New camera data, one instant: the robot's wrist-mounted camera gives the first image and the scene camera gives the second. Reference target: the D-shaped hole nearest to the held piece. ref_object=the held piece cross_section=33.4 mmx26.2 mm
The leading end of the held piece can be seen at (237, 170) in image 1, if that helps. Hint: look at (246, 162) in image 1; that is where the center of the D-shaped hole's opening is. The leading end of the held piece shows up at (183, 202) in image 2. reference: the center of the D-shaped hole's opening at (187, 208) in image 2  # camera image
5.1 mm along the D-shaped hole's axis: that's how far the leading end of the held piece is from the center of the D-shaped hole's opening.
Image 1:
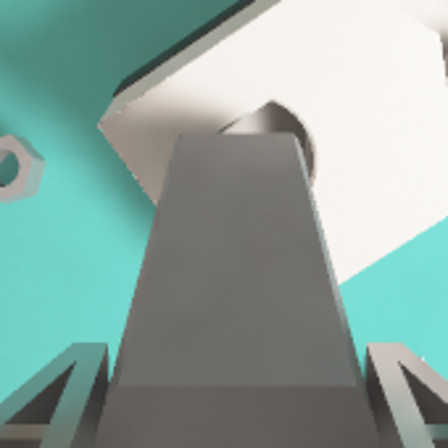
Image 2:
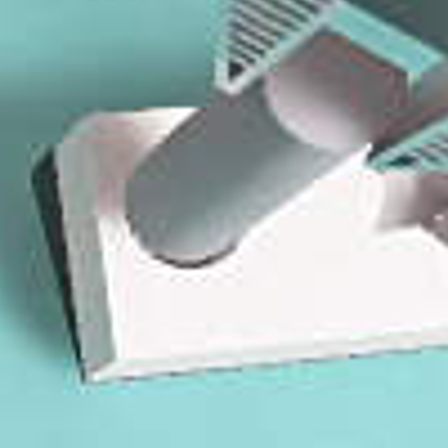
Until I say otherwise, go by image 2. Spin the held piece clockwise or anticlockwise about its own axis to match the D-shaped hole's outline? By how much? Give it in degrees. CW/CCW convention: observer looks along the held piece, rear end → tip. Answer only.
Anticlockwise, 34°
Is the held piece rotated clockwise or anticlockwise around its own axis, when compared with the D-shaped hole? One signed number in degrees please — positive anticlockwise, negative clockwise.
-34
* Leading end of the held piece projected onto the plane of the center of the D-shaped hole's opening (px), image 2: (178, 206)
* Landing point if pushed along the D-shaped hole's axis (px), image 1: (237, 165)
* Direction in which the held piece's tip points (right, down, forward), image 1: [0.00, -0.20, 0.98]
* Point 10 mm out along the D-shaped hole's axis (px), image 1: (247, 173)
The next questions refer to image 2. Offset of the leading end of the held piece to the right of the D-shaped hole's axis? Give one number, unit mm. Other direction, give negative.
-2.5
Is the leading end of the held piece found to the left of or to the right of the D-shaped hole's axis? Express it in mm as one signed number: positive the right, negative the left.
-2.5
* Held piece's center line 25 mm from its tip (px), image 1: (237, 200)
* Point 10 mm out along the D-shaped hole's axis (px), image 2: (197, 200)
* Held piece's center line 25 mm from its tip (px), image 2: (208, 182)
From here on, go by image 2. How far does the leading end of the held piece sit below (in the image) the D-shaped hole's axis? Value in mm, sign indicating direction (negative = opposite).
-0.5
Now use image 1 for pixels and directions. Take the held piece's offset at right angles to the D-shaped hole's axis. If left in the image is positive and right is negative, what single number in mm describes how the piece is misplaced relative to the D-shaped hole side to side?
+2.4 mm
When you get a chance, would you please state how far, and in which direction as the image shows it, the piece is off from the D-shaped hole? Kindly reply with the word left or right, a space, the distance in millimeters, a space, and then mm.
left 2.4 mm
